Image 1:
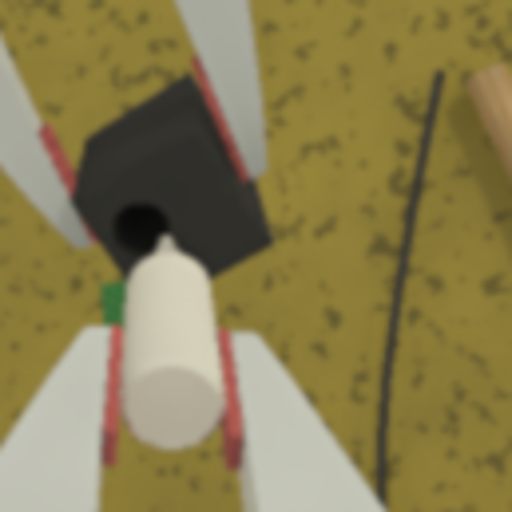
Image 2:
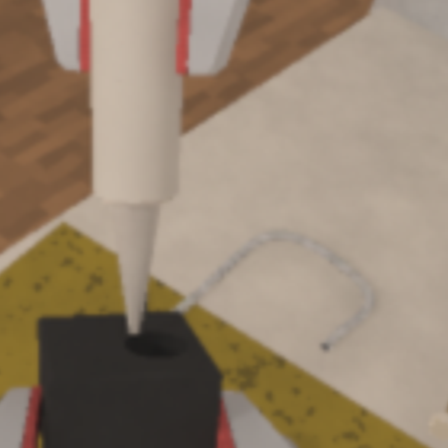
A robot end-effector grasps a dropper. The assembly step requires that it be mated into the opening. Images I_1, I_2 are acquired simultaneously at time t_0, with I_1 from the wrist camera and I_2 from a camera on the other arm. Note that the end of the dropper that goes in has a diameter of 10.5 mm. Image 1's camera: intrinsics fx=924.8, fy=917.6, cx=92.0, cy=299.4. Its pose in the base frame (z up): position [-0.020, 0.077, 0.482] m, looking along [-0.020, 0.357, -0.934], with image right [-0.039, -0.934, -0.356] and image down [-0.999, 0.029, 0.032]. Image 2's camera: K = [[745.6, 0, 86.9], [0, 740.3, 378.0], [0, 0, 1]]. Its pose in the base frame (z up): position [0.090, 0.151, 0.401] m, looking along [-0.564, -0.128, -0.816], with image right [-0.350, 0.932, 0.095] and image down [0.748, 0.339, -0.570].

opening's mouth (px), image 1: [140, 229]
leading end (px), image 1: [166, 239]
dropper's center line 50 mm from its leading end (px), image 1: [169, 333]
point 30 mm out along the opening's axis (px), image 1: [138, 285]
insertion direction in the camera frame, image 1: [0.06, -0.44, 0.89]
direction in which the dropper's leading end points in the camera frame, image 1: [0.06, -0.40, 0.91]
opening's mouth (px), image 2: [156, 344]
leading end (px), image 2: [134, 332]
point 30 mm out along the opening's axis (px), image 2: [162, 201]
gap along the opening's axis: 1.0 mm
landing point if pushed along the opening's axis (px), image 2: [134, 336]
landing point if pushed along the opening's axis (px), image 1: [166, 238]
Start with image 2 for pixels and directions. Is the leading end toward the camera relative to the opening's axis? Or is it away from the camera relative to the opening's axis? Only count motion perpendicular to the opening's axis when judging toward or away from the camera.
away
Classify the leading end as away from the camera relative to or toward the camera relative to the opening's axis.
away
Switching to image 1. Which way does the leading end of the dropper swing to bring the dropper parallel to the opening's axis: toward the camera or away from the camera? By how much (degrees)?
toward, 3°
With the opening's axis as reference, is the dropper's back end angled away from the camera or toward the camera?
toward
